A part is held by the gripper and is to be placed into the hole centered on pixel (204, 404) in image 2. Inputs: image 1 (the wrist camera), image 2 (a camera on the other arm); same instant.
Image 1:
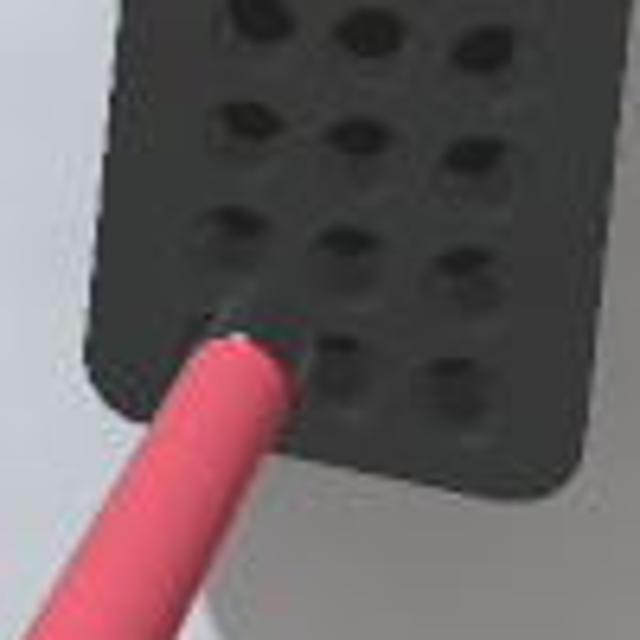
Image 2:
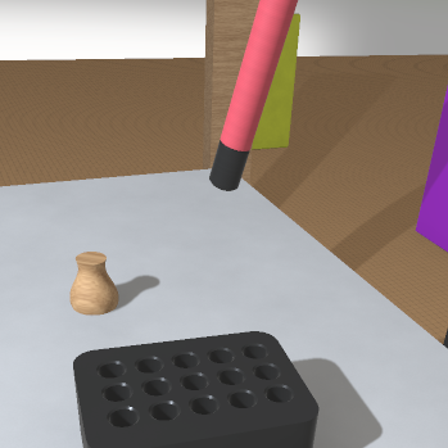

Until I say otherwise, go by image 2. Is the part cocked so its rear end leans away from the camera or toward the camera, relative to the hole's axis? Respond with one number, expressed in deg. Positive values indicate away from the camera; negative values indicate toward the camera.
-6
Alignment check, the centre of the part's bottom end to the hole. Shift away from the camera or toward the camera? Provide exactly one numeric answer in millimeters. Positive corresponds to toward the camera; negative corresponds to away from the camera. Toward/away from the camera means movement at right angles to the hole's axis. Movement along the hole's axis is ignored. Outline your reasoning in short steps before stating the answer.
Leading end at (223, 184), hole at (204, 404)
Gap along the axis ≈ 86.8 mm
Pushed straight in, it lands at (214, 394)
Its miss has a component of 10.6 px away from the camera
Scale that way ≈ 1.55 px/mm
Offset = 10.6 / 1.55 = 6.8 mm
So: 6.8
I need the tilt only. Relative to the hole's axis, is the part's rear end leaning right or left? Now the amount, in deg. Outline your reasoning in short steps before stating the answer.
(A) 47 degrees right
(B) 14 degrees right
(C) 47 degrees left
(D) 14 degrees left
Leading end at (223, 184)
50 mm back along its center line: (271, 25)
If it were straight, that would be at (229, 12)
The difference has a component of 41.8 px right
At about 3.55 px/mm, that's 41.8 / 3.55 = 11.8 mm
Its rear end leans asin(11.8 / 50) = 14° that way, so its leading end points left
So: B
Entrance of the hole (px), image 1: (246, 141)
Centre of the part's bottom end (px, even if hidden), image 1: (267, 329)
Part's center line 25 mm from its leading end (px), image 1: (211, 432)
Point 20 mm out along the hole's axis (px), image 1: (241, 163)
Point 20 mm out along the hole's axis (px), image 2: (205, 363)
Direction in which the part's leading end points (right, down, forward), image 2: [-0.31, 0.72, 0.62]
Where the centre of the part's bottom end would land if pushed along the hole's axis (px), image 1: (281, 187)
